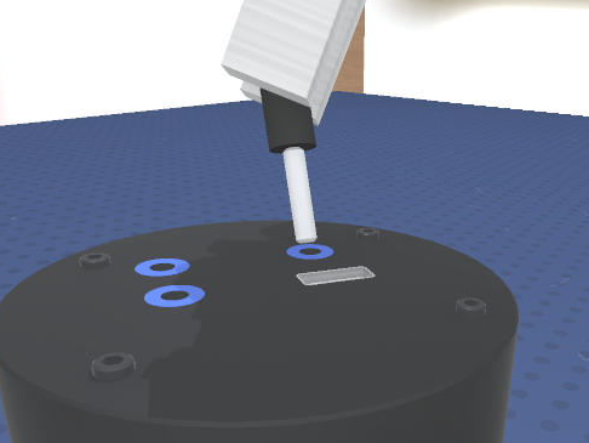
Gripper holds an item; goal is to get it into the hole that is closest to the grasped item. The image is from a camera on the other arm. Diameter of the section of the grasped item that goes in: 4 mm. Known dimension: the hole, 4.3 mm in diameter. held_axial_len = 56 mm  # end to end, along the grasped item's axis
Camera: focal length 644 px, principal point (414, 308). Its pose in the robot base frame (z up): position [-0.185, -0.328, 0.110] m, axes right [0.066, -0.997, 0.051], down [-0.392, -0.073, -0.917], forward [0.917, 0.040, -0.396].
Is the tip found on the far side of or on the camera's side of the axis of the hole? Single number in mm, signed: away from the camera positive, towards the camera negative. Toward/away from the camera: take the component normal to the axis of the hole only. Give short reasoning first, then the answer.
Tip at (307, 242), hole at (310, 251)
Gap along the axis ≈ 2.1 mm
Pushed straight in, it lands at (307, 252)
Its miss has a component of 1.4 px towards the camera
Scale that way ≈ 1.65 px/mm
Offset = 1.4 / 1.65 = 0.8 mm
So: -0.8

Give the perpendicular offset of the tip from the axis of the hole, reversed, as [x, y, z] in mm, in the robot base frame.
[0.9, -0.4, 0.0]

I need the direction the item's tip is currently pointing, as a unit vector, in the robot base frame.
[-0.32, -0.21, -0.93]

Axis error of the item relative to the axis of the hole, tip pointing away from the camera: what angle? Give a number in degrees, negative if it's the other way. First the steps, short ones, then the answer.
If it were straight, the item would be seen about 72° from end-on
It's seen about 93° from end-on
Its top leans 93 - 72 = 21° away from the camera, so its tip points towards the camera
So: -21

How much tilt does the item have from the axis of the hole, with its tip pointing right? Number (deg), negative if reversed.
8

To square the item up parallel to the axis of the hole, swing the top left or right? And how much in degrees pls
8° right

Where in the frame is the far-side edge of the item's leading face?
(307, 242)

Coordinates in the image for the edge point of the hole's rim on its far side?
(310, 248)

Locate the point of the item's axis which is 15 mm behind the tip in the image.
(295, 164)

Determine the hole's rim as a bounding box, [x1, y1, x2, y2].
[299, 248, 321, 255]

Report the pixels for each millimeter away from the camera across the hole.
1.6

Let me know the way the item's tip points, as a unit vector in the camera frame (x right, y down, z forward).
[0.14, 0.99, 0.07]

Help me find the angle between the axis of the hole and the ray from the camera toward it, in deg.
71

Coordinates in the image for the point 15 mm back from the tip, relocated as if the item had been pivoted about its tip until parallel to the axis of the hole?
(305, 164)
